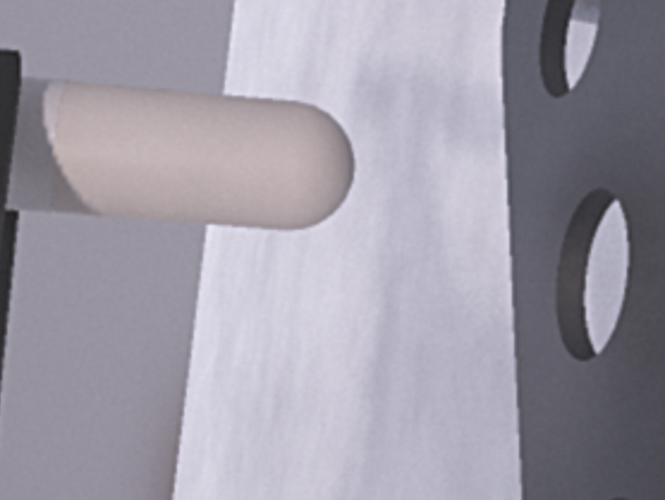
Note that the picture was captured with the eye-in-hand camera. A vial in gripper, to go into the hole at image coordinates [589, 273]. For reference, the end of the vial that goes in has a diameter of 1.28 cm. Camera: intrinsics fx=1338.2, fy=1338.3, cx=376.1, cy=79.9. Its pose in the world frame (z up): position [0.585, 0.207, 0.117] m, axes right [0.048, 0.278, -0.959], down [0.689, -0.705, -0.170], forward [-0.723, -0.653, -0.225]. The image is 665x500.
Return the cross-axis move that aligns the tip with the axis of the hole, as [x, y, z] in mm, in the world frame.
[19.7, 12.7, 0.0]

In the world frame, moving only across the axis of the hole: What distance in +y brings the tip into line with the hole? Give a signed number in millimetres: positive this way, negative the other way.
13

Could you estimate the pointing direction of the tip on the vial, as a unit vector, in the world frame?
[0.04, 0.15, -0.99]

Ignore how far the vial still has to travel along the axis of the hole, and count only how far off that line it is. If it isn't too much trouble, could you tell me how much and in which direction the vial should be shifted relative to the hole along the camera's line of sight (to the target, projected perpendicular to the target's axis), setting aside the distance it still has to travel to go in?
23 mm toward the camera

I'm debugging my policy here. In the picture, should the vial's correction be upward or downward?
Downward

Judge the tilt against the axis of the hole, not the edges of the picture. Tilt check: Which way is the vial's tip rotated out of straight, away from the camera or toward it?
The tip is rotated 7.8° toward the camera.

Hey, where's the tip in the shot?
[353, 170]

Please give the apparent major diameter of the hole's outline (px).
174 px

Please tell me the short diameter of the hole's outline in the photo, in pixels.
69 px

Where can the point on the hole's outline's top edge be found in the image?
[601, 188]

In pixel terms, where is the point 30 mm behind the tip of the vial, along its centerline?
[45, 145]

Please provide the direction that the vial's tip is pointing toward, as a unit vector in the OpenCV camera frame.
[0.99, 0.09, 0.10]

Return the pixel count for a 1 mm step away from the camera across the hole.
4.7

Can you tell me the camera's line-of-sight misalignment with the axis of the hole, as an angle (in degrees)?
66.8°

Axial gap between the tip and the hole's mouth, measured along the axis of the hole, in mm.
17 mm

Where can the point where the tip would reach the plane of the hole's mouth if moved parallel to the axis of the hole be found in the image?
[510, 196]

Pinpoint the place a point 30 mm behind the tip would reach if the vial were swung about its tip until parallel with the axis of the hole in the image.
[45, 121]
